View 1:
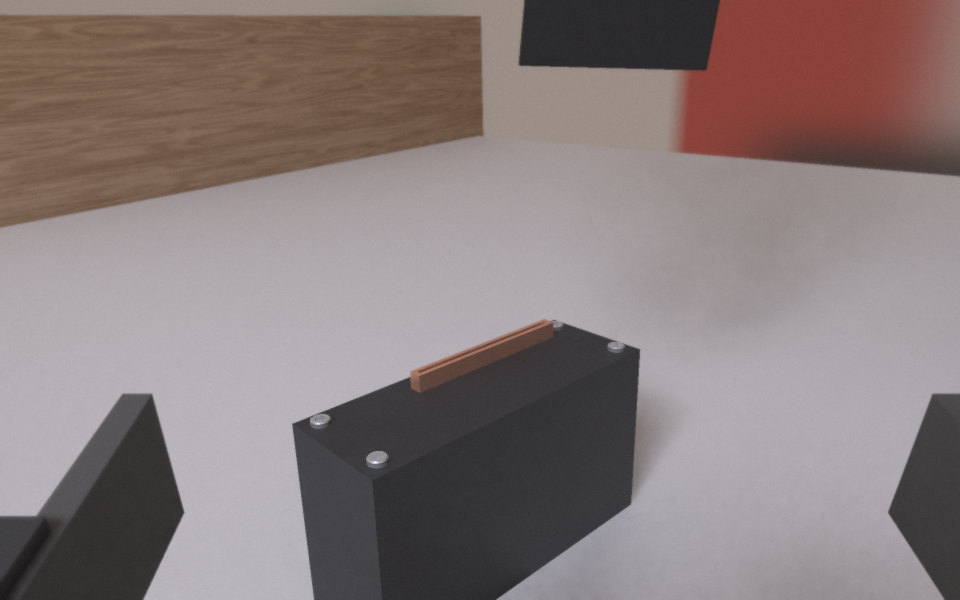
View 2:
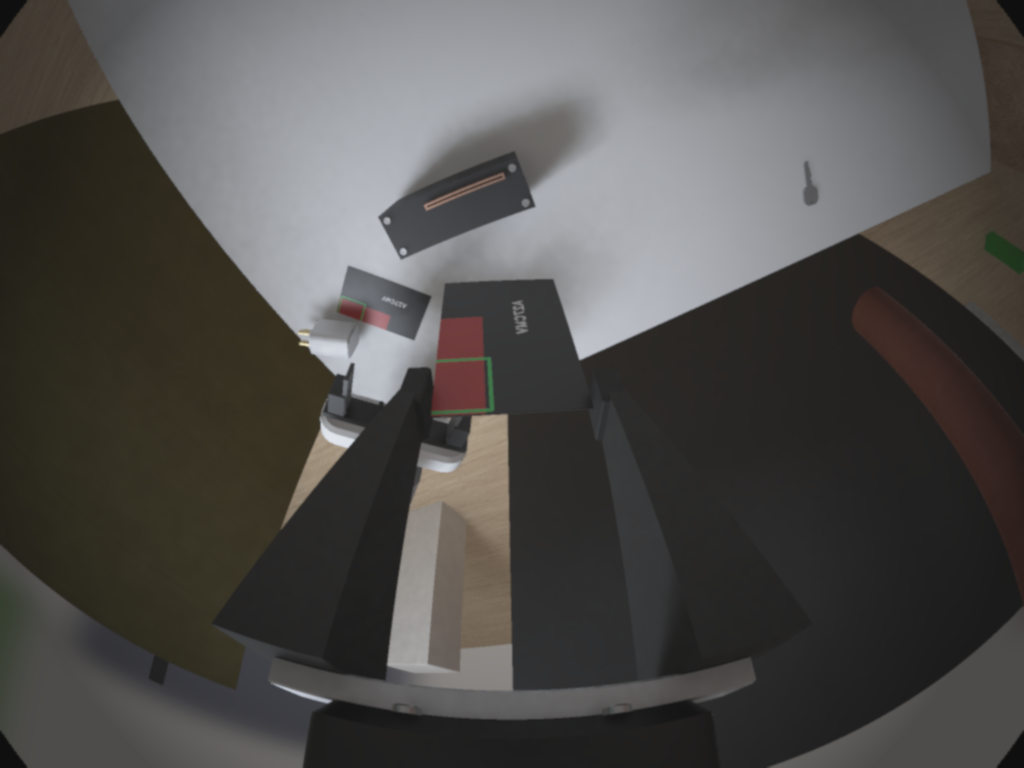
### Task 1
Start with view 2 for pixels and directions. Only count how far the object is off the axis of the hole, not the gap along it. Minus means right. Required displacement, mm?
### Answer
24 mm
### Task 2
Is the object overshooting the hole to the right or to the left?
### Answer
right
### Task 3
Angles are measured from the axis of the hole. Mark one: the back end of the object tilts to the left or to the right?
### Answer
right
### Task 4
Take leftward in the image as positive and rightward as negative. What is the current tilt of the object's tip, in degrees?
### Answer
3°
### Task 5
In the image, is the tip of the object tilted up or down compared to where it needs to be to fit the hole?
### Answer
up
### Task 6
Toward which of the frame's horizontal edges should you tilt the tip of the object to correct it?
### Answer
Toward the bottom edge
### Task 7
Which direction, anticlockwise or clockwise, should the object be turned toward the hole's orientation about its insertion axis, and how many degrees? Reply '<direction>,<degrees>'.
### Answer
anticlockwise,21
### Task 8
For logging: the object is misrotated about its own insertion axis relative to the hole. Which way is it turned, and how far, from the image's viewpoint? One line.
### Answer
clockwise 21 degrees
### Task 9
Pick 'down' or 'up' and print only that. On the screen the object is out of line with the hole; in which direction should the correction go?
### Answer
up
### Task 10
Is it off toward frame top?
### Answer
No
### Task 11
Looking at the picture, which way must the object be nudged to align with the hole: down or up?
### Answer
Up
